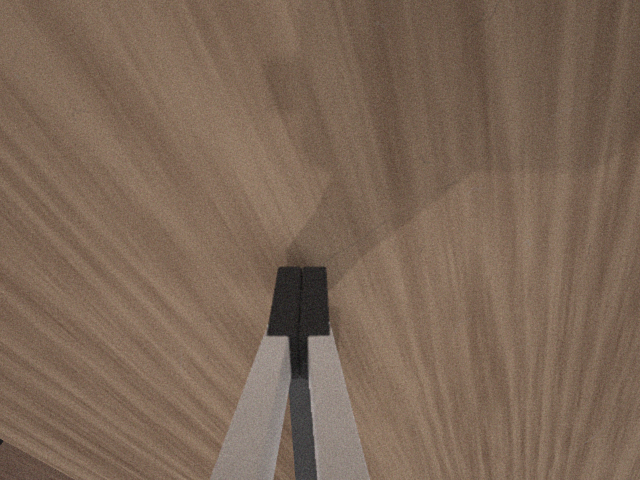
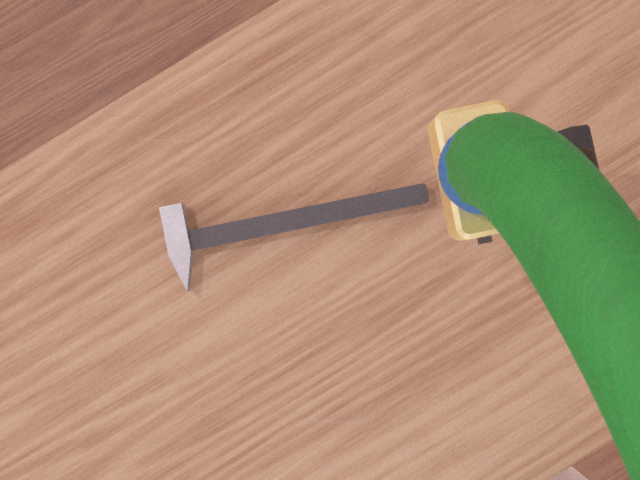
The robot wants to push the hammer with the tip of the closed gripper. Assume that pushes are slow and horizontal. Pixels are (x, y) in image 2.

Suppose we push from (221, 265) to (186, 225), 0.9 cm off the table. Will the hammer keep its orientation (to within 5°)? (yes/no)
yes
